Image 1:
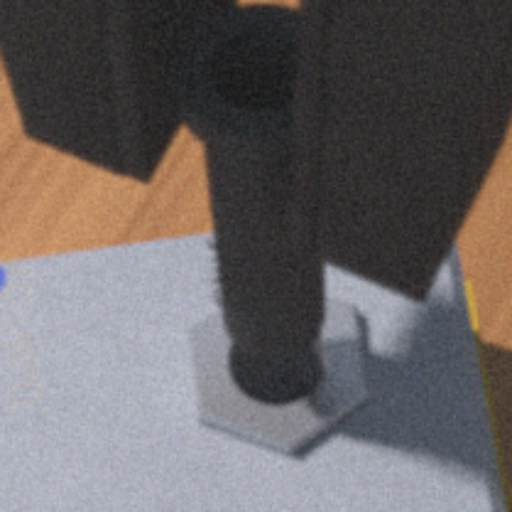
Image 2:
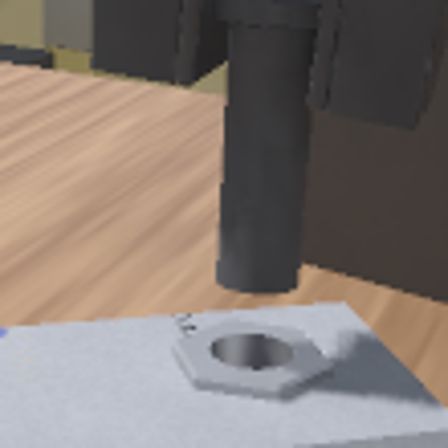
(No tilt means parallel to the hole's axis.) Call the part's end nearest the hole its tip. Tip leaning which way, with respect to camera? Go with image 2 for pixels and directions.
Toward the camera.

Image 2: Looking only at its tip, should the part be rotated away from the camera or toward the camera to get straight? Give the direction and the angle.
Away from the camera, 6°
